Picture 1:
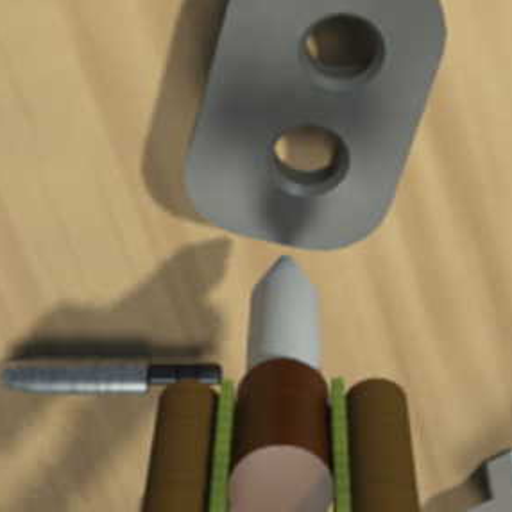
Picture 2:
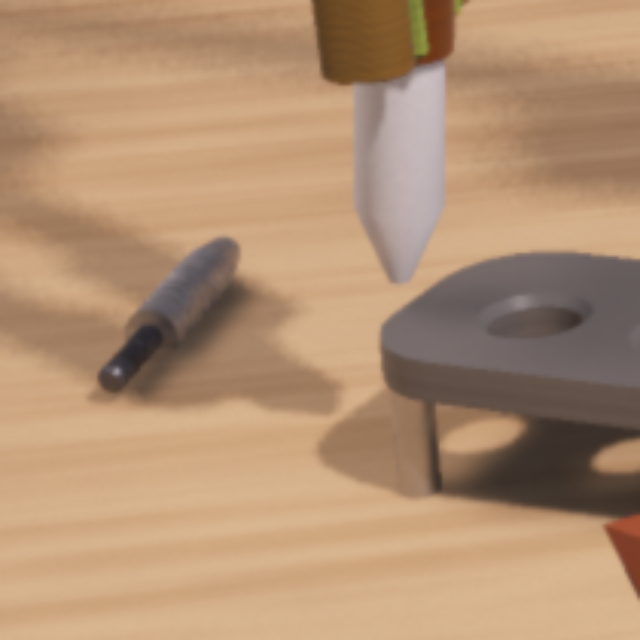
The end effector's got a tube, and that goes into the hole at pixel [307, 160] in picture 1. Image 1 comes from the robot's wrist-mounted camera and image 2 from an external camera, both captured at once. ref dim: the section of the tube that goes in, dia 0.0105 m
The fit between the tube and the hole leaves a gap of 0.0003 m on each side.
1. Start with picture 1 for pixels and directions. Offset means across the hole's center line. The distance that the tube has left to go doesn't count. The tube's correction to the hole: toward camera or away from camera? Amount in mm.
Toward camera, 16.9 mm.
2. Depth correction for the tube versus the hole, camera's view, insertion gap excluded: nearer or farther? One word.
nearer
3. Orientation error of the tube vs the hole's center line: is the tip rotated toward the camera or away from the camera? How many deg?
Away, 4.8°
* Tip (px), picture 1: x=285, y=261
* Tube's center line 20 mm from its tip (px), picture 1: x=283, y=351
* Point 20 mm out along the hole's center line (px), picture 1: x=308, y=248
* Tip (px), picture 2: x=399, y=279
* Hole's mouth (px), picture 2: x=534, y=315
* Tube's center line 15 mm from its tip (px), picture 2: x=399, y=159
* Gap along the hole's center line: 3.0 mm
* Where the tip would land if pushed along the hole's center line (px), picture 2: x=401, y=303
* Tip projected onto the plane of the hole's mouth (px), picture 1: x=285, y=249
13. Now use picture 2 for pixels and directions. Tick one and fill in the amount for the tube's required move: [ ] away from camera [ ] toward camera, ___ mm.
Toward camera, 8.5 mm
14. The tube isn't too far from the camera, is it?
Yes, it is.
